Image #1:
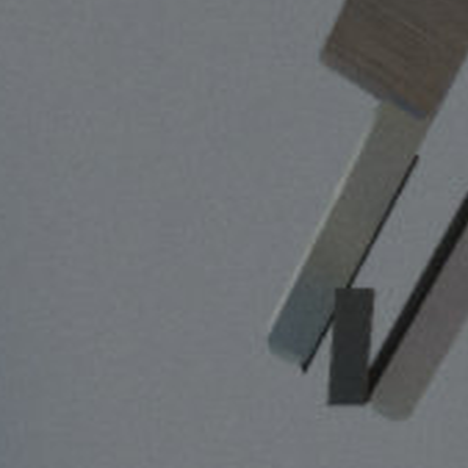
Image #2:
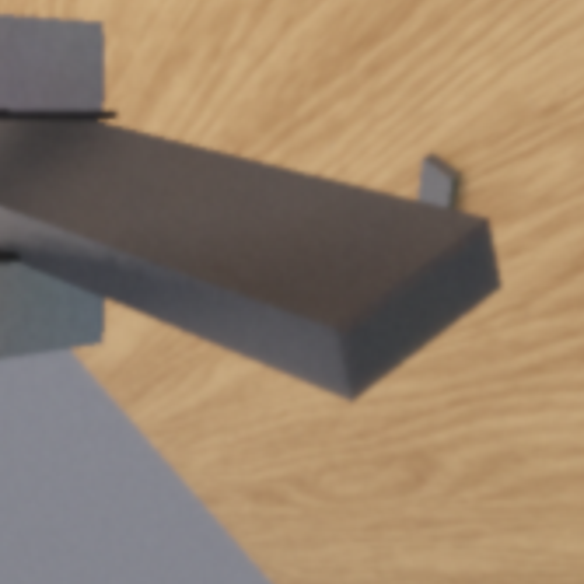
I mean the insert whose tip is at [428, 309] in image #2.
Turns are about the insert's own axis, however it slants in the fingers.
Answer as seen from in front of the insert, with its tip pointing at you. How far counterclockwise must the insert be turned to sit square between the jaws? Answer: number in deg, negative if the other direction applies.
-25
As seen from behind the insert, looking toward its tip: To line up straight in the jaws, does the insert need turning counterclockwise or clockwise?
counterclockwise
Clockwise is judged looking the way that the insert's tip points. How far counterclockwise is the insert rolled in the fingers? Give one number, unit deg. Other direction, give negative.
-25
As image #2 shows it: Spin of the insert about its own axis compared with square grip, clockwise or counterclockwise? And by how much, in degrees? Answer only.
counterclockwise, 25°
